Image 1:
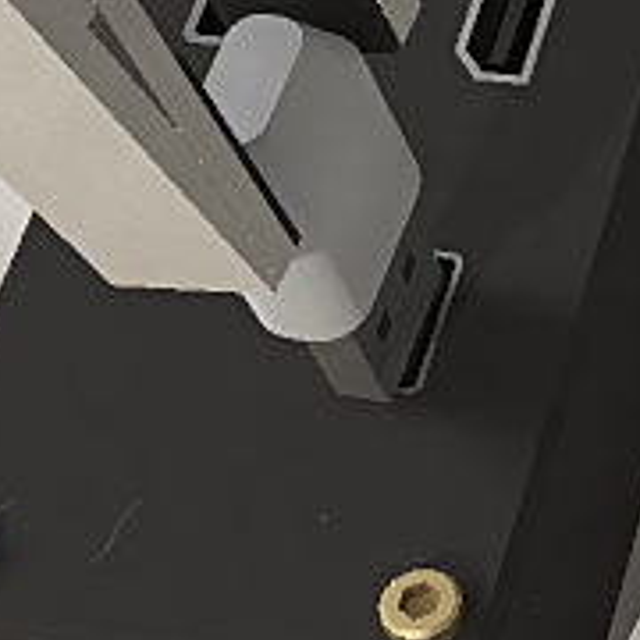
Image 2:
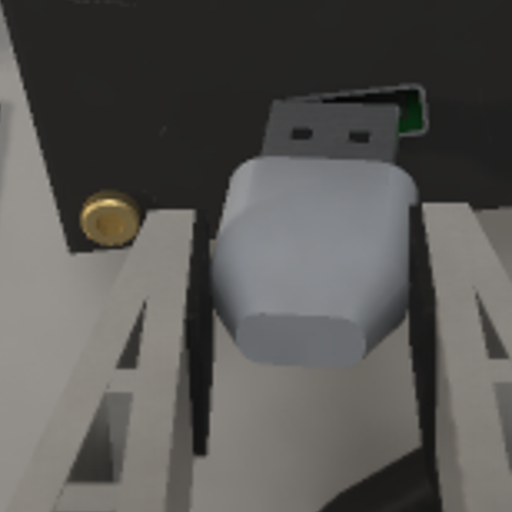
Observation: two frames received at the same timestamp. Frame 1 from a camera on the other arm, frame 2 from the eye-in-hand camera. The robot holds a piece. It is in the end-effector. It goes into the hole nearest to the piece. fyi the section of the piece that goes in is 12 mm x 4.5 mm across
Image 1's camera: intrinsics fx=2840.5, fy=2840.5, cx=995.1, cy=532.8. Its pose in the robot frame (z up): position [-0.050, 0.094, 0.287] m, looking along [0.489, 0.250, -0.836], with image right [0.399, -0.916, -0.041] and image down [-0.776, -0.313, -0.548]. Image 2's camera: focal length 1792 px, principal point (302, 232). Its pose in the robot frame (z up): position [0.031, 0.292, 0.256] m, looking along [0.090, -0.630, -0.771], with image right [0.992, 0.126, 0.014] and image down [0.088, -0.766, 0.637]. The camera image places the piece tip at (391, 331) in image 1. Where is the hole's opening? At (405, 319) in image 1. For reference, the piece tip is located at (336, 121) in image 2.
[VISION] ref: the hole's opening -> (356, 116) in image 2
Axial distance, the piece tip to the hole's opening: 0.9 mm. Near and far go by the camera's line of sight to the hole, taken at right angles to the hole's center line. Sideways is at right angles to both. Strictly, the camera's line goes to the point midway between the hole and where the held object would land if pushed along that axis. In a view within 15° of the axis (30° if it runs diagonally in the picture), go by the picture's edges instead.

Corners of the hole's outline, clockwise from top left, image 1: (395, 252), (458, 258), (414, 389), (350, 382)
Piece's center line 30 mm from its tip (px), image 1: (255, 95)
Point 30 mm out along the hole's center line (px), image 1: (308, 46)
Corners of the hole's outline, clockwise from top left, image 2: (287, 102), (419, 87), (424, 130), (294, 144)
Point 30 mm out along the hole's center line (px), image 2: (369, 331)
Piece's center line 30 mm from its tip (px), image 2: (302, 326)
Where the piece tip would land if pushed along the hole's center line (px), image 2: (336, 115)
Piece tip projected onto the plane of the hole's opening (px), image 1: (394, 339)
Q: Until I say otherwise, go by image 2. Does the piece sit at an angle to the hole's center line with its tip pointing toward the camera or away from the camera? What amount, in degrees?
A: Away, 3 degrees
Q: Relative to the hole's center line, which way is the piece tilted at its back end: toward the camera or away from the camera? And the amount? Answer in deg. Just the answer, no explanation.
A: Toward, 3 degrees
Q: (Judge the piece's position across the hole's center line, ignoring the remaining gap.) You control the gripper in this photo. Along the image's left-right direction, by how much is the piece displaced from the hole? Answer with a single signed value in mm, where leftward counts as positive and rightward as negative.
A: +2 mm
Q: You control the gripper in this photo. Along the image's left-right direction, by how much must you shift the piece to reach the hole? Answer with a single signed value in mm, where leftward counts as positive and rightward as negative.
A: -2 mm
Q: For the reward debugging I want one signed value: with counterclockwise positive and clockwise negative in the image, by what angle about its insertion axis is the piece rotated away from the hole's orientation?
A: -6°
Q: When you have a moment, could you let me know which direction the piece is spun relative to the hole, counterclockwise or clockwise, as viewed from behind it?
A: Clockwise
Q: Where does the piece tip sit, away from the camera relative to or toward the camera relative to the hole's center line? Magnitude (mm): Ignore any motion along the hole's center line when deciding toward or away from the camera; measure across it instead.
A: 0 mm
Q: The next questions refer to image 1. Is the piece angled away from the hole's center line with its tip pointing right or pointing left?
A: Right
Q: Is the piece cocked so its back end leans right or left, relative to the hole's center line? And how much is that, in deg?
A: Left, 6 degrees
